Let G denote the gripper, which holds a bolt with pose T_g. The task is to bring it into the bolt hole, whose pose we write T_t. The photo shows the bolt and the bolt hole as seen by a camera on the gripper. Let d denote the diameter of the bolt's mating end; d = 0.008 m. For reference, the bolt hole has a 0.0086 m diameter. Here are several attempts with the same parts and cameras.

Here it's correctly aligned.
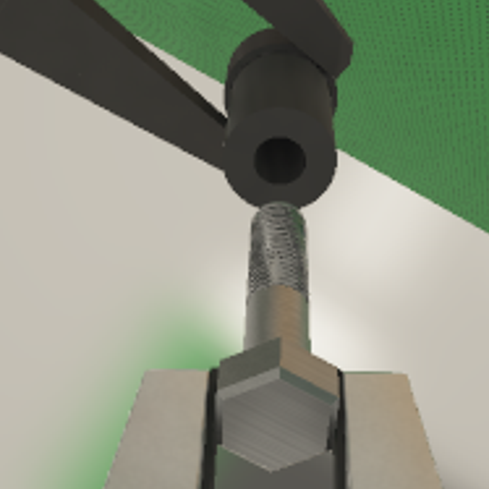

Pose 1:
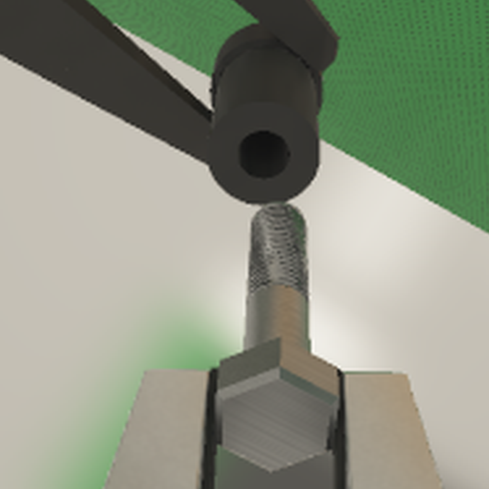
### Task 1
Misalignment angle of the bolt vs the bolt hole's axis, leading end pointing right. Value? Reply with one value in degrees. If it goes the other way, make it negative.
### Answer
0.0
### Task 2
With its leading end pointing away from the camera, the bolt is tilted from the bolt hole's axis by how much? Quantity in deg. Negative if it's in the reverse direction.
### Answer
0.0
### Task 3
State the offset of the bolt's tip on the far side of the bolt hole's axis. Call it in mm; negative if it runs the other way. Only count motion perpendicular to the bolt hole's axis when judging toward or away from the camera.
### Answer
0.5

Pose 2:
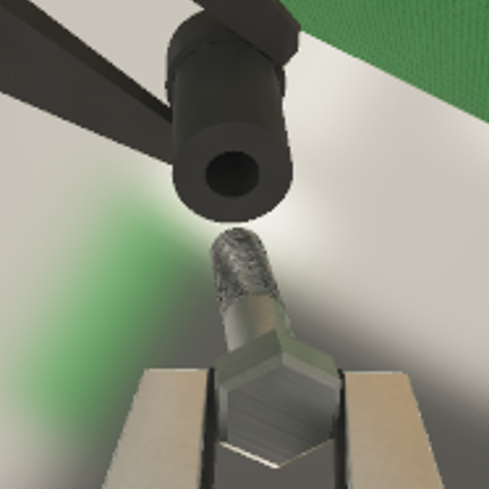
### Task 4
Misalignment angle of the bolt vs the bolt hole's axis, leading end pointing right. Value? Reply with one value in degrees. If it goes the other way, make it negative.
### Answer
-4.0
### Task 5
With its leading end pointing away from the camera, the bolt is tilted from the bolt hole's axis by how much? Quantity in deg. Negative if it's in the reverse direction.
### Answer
14.7
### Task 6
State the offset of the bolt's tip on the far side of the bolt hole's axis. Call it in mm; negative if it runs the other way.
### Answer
3.8

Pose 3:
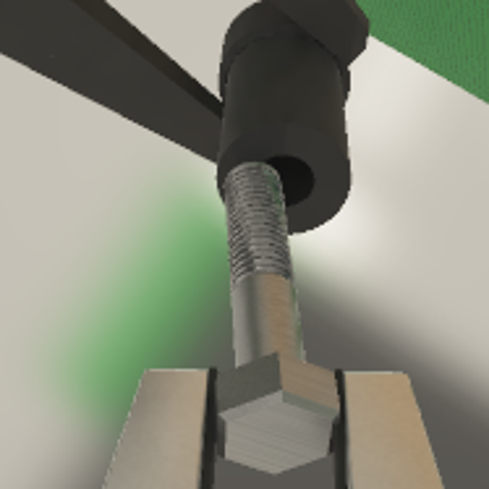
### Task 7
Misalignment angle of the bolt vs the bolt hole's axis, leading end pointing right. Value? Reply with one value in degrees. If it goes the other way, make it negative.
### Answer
-5.2
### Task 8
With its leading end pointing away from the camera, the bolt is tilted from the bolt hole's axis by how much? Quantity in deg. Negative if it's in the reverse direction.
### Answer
-3.7
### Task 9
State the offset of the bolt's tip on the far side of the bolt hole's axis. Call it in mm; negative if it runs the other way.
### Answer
0.1

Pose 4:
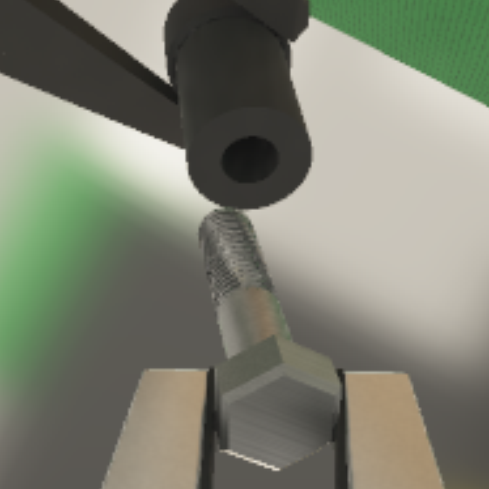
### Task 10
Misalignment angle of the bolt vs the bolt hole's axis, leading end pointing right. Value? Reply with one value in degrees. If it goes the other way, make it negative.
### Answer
-3.6
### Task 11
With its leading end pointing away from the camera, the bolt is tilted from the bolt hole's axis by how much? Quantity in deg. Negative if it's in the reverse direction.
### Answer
12.1
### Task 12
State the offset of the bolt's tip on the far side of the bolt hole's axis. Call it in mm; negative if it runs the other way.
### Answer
4.3

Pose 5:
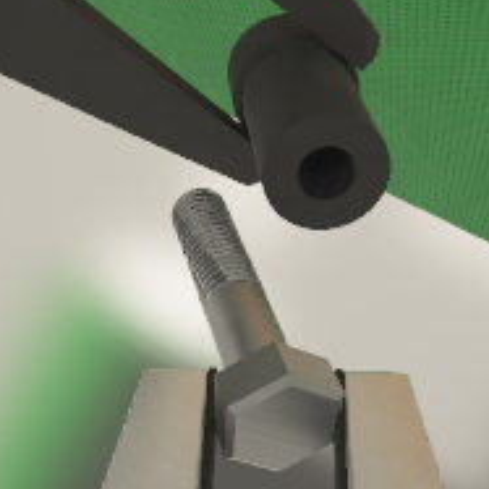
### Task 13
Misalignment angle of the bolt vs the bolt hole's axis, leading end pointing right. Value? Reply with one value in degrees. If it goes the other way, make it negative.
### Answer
-7.4
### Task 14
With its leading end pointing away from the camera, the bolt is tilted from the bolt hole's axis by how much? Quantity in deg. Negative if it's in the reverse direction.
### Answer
-4.1

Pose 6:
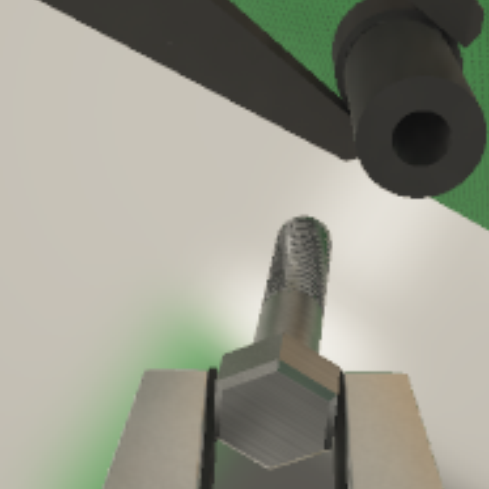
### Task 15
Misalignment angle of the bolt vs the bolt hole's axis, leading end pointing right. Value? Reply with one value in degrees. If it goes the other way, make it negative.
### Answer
4.3
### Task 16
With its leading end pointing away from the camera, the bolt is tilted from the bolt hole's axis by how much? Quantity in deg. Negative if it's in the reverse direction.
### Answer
4.7
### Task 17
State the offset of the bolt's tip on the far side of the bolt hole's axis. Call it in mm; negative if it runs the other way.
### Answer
11.2

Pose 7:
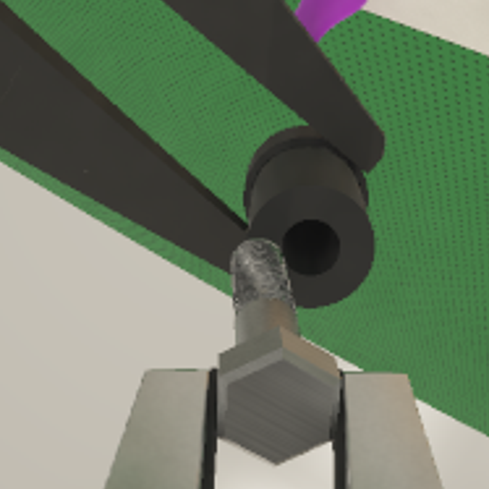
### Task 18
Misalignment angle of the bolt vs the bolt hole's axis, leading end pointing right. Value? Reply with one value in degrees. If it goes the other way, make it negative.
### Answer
-4.2
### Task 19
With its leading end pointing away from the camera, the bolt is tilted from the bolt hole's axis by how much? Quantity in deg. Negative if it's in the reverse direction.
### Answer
-2.6
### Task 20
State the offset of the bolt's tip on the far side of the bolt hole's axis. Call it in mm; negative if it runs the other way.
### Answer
2.1
